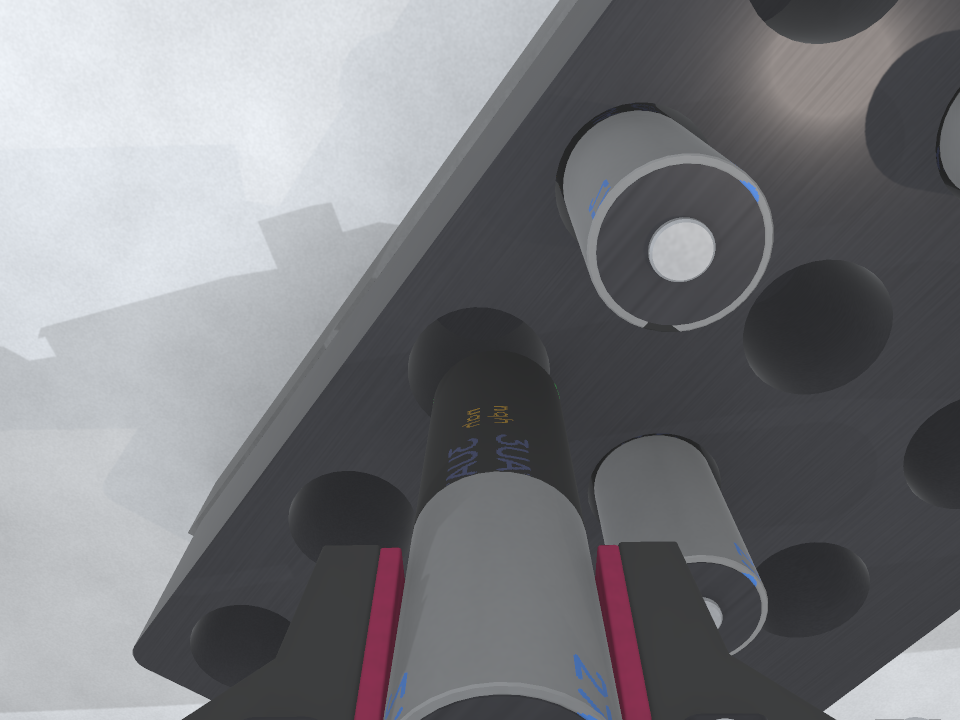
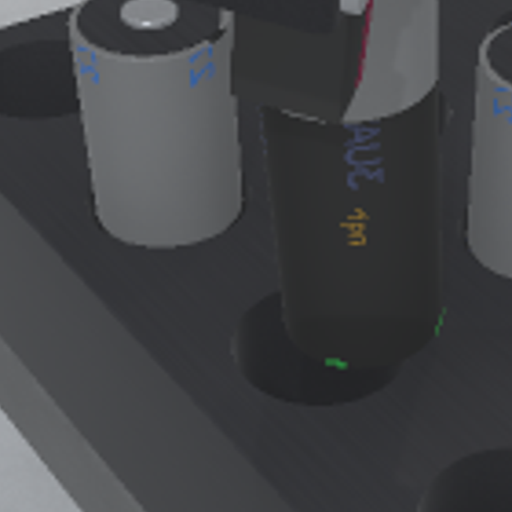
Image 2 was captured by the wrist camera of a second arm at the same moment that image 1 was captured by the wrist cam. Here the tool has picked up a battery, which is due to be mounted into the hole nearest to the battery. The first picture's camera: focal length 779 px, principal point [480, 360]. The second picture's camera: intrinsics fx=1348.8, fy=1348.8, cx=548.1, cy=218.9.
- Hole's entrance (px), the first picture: [478, 373]
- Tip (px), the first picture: [496, 408]
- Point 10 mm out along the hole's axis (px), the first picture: [477, 402]
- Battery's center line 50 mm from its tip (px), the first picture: [500, 616]
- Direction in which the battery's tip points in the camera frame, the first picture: [0.01, -0.38, 0.92]
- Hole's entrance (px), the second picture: [322, 340]
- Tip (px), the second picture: [364, 315]
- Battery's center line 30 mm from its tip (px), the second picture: [351, 129]
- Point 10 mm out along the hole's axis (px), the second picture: [321, 284]
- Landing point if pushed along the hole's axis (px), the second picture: [364, 332]
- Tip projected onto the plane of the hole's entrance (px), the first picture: [496, 399]
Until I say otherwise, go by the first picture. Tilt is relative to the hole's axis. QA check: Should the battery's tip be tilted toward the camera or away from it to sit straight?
The tip should be tilted 3.4° toward the camera.
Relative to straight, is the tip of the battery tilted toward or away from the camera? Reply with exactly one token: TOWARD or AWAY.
AWAY
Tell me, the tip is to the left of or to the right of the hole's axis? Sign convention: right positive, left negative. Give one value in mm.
3
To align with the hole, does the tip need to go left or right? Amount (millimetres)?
Left, 3 mm
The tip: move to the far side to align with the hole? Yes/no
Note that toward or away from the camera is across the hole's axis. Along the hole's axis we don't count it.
No
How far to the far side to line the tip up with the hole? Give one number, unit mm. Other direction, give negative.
-5
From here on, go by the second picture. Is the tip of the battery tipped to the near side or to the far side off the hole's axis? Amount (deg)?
Near side, 1.0°
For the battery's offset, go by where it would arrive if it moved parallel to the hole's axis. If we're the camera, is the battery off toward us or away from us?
away from us
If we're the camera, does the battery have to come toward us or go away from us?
toward us
